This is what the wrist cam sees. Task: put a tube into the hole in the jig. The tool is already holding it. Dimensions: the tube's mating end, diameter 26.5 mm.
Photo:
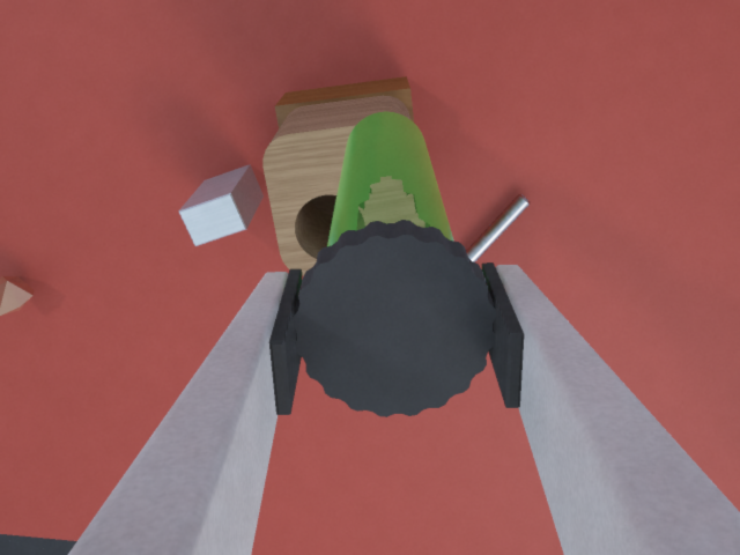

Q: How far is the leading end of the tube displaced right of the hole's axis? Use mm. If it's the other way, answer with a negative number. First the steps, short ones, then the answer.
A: Tip at (386, 151), hole at (330, 229)
Gap along the axis ≈ 24.7 mm
Pushed straight in, it lands at (385, 136)
Its miss has a component of 46.8 px right
Scale that way ≈ 2.69 px/mm
Offset = 46.8 / 2.69 = 17.4 mm
Answer: 17.4
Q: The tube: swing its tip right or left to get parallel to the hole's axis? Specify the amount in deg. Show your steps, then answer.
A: Tip at (386, 151)
50 mm back along its center line: (388, 193)
If it were straight, that would be at (388, 193)
The difference has a component of 0.8 px left
At about 3.74 px/mm, that's 0.8 / 3.74 = 0.2 mm
Its rear end leans asin(0.2 / 50) = 0° that way
Answer: 0°
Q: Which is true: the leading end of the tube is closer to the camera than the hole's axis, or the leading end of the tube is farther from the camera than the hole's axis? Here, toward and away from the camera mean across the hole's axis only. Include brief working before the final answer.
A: Tip at (386, 151), hole at (330, 229)
Gap along the axis ≈ 24.7 mm
Pushed straight in, it lands at (385, 136)
Its miss has a component of 96.9 px closer to the camera
Scale that way ≈ 2.62 px/mm
Offset = 96.9 / 2.62 = 37.0 mm
Answer: Closer
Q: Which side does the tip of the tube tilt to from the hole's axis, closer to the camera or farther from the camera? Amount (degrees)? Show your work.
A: Tip at (386, 151)
50 mm back along its center line: (388, 193)
If it were straight, that would be at (388, 193)
The difference has a component of 0.1 px farther from the camera
At about 3.63 px/mm, that's 0.1 / 3.63 = 0.0 mm
Its rear end leans asin(0.0 / 50) = 0° that way
Answer: 0°
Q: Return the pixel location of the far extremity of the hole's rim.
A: (327, 261)
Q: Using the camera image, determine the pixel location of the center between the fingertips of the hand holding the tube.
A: (392, 297)
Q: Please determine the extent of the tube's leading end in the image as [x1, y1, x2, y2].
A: [350, 115, 421, 186]
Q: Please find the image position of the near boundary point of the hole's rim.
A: (332, 195)
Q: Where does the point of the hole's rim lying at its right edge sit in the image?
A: (365, 232)
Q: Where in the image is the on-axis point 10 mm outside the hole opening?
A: (328, 237)
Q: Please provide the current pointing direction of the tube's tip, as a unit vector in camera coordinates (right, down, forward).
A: [0.00, -0.39, 0.92]
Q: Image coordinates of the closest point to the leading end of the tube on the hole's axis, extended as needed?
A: (326, 251)
